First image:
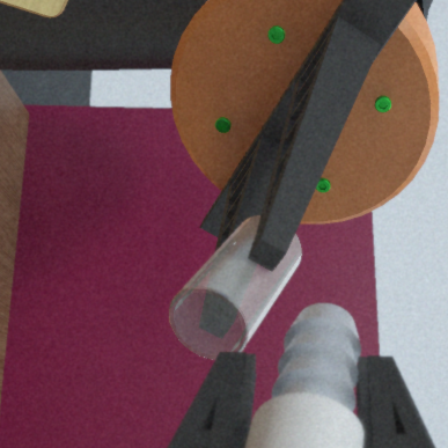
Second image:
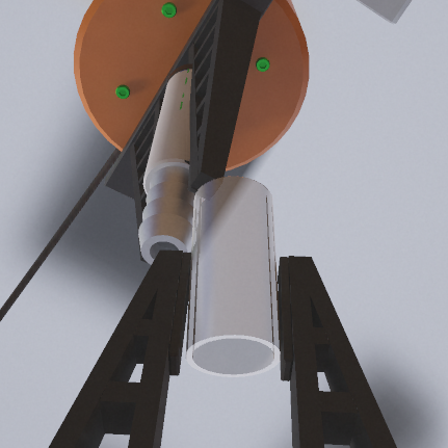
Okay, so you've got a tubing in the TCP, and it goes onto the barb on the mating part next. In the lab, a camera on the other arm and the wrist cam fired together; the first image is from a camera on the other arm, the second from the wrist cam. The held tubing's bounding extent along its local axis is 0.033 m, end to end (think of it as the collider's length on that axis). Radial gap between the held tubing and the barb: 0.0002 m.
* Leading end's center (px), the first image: [207, 324]
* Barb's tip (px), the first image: [325, 325]
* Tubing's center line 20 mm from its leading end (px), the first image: [246, 274]
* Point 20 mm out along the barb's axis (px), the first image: [337, 259]
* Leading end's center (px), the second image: [233, 201]
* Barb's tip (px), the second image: [164, 252]
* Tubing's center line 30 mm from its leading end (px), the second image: [233, 339]
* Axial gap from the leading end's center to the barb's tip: 1.7 mm
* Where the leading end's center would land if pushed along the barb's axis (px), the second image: [233, 195]
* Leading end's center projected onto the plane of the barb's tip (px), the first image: [205, 331]
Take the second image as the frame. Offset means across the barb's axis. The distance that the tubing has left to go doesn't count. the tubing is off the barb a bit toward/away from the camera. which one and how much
toward, 18.2 mm
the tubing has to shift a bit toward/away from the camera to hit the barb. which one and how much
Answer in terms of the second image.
away, 18.2 mm
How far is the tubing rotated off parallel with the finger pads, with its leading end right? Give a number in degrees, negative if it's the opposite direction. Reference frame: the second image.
-2
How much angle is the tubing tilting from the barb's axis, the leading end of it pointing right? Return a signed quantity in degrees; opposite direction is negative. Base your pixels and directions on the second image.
-3
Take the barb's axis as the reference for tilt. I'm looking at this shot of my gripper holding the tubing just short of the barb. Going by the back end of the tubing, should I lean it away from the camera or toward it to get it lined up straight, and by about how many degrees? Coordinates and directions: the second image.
Toward the camera, 12°
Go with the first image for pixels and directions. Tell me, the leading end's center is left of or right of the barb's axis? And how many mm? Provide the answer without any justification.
Left, 20.5 mm
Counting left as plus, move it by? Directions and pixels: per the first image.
-20.5 mm
